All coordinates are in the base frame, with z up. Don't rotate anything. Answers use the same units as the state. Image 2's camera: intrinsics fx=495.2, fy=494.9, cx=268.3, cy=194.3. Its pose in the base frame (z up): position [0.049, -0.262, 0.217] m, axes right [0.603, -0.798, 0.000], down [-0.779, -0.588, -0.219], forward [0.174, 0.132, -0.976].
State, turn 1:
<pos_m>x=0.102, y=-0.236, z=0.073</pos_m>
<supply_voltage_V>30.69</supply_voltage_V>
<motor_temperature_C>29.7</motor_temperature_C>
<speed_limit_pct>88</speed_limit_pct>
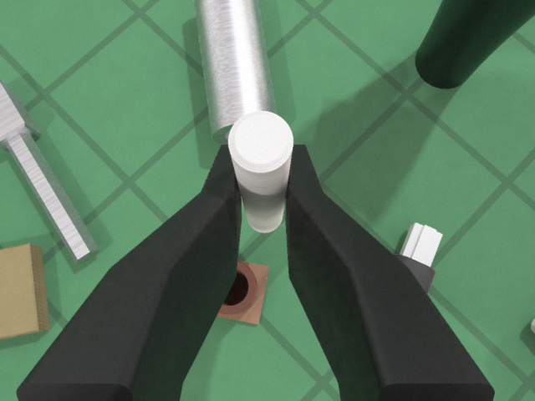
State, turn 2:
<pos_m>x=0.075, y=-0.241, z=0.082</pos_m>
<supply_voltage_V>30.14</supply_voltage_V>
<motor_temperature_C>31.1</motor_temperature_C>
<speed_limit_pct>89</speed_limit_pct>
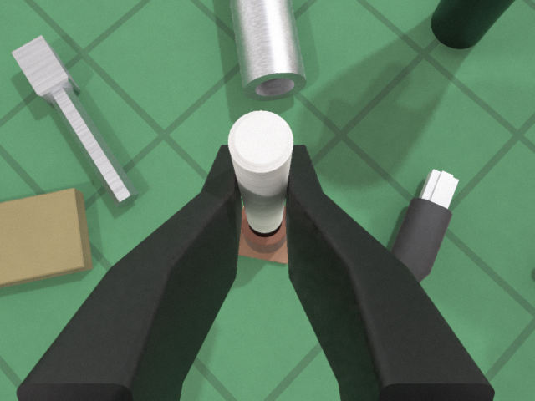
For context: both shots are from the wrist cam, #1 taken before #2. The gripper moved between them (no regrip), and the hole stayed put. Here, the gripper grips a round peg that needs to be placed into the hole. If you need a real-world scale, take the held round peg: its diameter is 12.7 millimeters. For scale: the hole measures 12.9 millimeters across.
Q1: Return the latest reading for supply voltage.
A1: 30.14 V
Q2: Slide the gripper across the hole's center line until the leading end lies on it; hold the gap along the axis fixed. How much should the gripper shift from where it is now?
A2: x=0.000, y=0.000, z=0.000
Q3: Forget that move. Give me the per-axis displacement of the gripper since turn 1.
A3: x=-0.027, y=-0.005, z=0.009
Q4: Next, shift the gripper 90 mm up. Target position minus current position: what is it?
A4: x=0.000, y=0.000, z=0.090
